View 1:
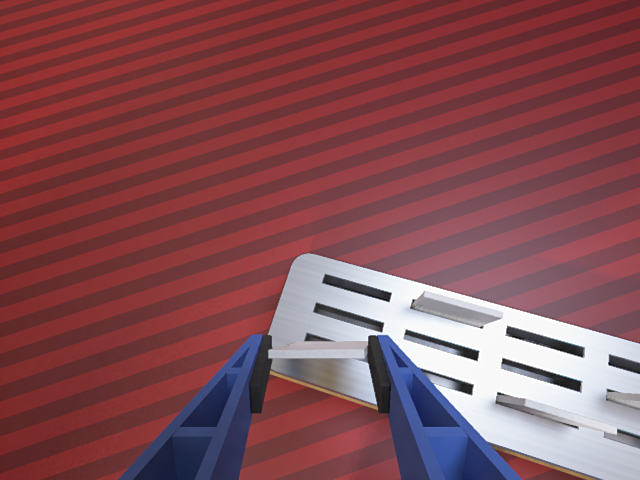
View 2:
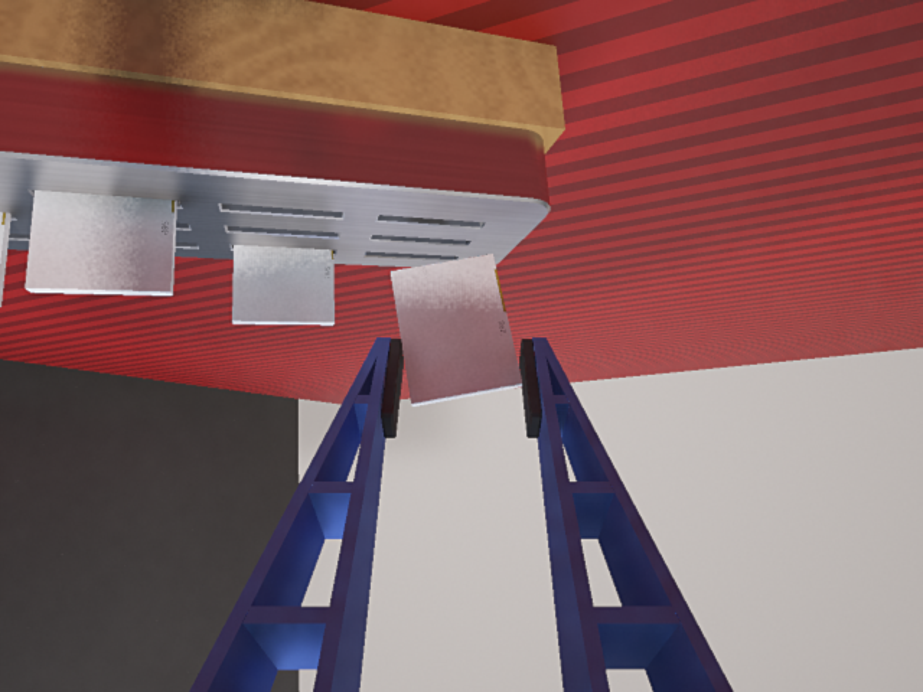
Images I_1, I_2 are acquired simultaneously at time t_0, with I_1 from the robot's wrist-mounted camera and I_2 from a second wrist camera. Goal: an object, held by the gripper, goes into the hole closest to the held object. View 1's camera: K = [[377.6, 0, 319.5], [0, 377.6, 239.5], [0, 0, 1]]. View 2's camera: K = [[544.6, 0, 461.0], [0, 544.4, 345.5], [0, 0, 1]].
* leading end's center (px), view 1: [333, 344]
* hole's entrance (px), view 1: [339, 348]
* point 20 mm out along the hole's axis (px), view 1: [338, 344]
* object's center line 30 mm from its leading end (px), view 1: [316, 353]
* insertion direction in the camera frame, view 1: [0.06, 0.33, 0.94]
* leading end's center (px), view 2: [441, 264]
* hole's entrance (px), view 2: [431, 222]
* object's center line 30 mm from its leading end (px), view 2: [465, 386]
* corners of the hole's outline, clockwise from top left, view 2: [379, 215], [484, 223], [480, 228], [377, 221]
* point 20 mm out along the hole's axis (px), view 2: [436, 304]
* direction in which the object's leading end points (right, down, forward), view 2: [-0.18, -0.93, 0.33]
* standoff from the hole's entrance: 10.3 mm
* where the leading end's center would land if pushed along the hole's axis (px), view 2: [439, 222]
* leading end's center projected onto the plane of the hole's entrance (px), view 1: [334, 346]

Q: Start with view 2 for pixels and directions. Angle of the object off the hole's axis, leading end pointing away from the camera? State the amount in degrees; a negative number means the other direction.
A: 8

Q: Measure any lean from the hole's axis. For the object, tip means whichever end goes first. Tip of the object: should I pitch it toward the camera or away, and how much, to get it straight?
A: Toward, 8°

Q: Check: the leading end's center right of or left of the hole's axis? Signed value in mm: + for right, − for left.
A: 1.8

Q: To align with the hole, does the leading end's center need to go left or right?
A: left

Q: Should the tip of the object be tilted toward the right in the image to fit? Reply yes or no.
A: yes

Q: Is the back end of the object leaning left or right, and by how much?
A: Right, 7°

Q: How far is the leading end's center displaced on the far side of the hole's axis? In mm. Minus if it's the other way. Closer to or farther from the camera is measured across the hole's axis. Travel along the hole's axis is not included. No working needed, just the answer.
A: 0.5

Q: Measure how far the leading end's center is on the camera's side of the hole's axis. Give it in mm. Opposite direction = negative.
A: -0.5

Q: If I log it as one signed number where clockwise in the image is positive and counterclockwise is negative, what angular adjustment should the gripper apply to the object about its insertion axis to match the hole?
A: 17°
